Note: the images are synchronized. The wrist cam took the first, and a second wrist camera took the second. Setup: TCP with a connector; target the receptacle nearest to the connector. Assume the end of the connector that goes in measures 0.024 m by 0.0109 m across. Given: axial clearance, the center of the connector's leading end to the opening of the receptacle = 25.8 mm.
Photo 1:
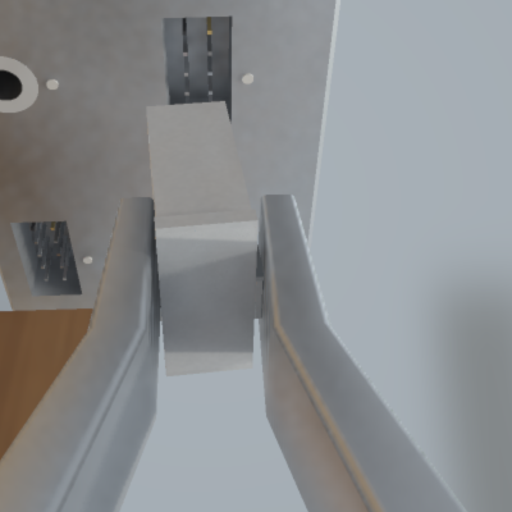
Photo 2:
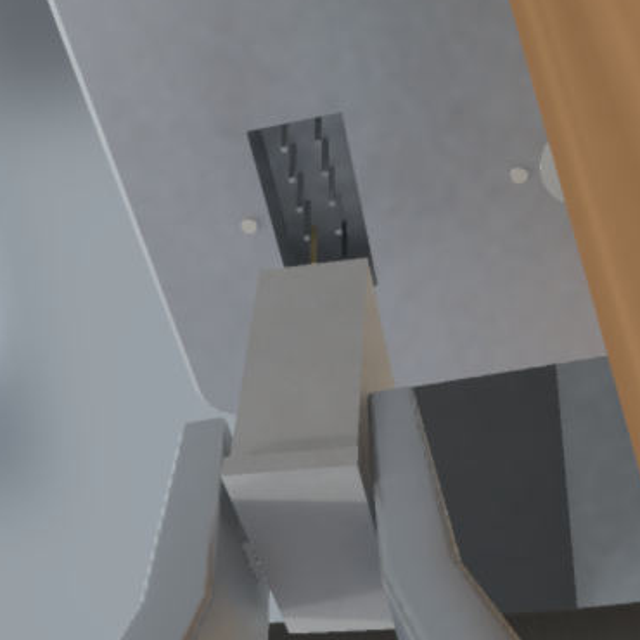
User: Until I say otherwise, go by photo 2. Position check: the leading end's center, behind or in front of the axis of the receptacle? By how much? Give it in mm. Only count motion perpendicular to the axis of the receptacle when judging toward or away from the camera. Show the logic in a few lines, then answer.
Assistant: Photo 2: leading end at (335, 348), receptacle at (315, 212)
Photo 1: leading end at (188, 172), receptacle at (198, 79)
Let g be the gap along the axis, d the offset away from photo 2's camera, and s the offset to the right in photo 2
s ≈ 2.3 mm
In photo 2 it looks 14.2 mm out along the axis: 0.5 g + 0.87 d - 0.02 s = 14.2
In photo 1 it looks 13.5 mm out along the axis: 0.59 g - 0.79 d - 0.16 s = 13.5
Solving: g = 25.7 mm, d = 1.6 mm
Final answer: 1.6 mm behind
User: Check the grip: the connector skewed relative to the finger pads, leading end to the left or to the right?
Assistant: Right
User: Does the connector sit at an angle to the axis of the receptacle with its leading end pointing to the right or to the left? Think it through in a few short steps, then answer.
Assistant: Leading end at (335, 348)
20 mm back along its center line: (324, 496)
If it were straight, that would be at (337, 478)
The difference has a component of 13.1 px to the left
At about 10.68 px/mm, that's 13.1 / 10.68 = 1.2 mm
Its tail end leans asin(1.2 / 20) = 3° that way, so its leading end points to the right
Final answer: Right
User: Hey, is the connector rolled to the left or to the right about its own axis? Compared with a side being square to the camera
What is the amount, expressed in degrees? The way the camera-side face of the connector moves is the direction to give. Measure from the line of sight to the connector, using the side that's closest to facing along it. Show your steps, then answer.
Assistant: Across its leading end, its midline runs from (286, 353) to (386, 343)
Square to the camera, that would run from (285, 344) to (386, 352)
So it's rolled about 14° to the left
Final answer: 14° left
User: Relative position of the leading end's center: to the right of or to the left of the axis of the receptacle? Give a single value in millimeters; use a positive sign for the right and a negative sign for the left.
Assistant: 2.3
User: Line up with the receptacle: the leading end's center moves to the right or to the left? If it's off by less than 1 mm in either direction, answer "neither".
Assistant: Left
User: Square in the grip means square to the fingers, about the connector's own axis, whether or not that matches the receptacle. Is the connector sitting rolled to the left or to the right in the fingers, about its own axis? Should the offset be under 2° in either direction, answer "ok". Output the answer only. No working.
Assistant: ok
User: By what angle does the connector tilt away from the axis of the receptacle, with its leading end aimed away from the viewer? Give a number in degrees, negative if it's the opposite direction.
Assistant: -7
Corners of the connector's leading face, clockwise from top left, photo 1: (145, 105), (224, 99), (224, 231), (155, 236)
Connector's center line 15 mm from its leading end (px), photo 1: (198, 239)
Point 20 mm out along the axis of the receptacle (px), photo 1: (200, 156)
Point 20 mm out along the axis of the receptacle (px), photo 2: (314, 304)
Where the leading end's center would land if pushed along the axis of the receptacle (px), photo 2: (334, 224)
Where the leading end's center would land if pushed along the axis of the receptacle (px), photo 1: (186, 69)
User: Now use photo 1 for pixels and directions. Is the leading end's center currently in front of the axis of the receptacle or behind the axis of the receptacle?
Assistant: In front
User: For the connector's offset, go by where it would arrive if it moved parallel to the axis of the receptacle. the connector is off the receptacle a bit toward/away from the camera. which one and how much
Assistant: toward, 2.1 mm
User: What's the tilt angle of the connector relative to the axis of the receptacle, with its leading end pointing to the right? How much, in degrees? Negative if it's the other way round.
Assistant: -5
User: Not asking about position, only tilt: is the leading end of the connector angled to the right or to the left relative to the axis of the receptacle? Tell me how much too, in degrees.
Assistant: 5° left
